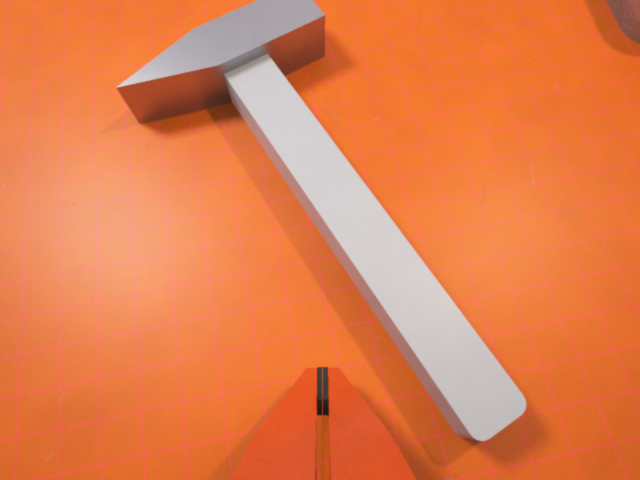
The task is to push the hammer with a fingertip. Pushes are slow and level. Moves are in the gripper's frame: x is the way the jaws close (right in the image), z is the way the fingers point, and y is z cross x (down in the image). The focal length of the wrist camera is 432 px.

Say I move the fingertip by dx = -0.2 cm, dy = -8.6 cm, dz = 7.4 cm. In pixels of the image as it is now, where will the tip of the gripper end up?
[318, 140]

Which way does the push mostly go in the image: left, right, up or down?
up

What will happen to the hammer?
It slides, and turns counterclockwise by about 20° (seen from above).

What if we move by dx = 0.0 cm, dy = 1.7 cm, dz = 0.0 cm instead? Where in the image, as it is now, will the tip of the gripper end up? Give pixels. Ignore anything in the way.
[322, 408]

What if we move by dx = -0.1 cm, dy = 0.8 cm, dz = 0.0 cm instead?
[319, 391]

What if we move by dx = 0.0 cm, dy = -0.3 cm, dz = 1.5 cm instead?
[323, 346]

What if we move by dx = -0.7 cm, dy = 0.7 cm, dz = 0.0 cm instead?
[304, 389]

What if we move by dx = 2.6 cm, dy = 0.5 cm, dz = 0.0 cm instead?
[386, 384]
